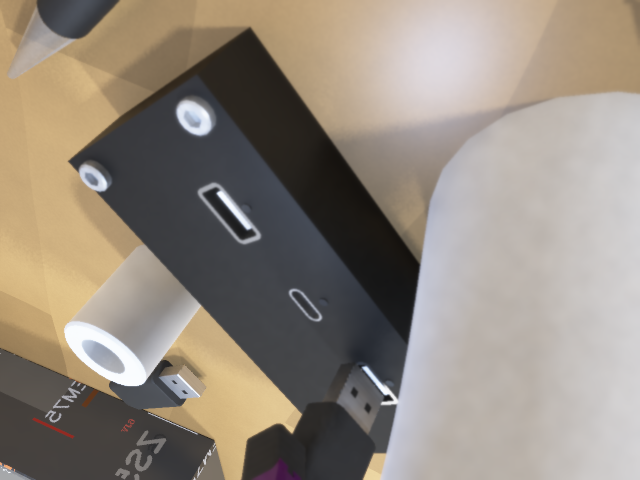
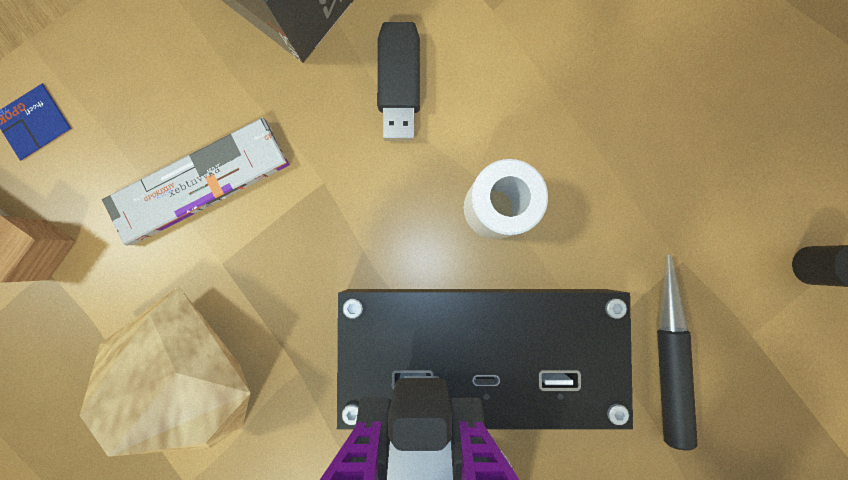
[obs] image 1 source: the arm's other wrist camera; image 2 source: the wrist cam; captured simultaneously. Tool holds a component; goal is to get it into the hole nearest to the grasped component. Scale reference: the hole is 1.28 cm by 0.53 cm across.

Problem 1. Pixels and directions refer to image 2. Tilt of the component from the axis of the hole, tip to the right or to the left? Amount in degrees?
0 degrees
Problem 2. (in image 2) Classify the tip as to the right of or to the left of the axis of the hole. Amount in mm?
Right, 3.0 mm
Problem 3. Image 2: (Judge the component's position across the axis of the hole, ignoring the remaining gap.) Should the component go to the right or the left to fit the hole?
It should go to the left.
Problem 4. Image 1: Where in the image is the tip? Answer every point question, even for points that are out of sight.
[362, 380]
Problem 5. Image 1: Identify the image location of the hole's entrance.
[371, 383]
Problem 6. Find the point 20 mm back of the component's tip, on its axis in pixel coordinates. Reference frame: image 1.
[327, 457]
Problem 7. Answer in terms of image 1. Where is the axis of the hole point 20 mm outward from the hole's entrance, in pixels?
[337, 460]
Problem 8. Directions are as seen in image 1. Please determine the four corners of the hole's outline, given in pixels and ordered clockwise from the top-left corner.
[347, 366], [364, 364], [395, 401], [377, 402]
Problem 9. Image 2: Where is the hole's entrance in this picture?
[412, 380]
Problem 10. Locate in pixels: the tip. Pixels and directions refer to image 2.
[421, 382]
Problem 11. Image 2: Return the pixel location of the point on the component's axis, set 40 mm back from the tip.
[420, 426]
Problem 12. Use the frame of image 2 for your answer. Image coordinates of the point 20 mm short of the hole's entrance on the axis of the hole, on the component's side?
[410, 398]
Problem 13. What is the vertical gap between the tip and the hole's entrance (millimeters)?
1.4 mm
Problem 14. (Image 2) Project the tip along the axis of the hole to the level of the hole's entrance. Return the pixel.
[421, 381]
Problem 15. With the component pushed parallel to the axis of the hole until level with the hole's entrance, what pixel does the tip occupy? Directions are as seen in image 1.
[365, 375]
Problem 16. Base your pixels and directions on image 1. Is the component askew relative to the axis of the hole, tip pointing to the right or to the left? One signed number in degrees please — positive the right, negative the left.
0
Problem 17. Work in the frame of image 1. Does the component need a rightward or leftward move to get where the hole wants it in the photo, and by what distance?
Rightward, 2.1 mm
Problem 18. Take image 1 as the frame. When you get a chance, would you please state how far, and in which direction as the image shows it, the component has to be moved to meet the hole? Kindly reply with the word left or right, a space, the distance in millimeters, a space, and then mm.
right 2.1 mm
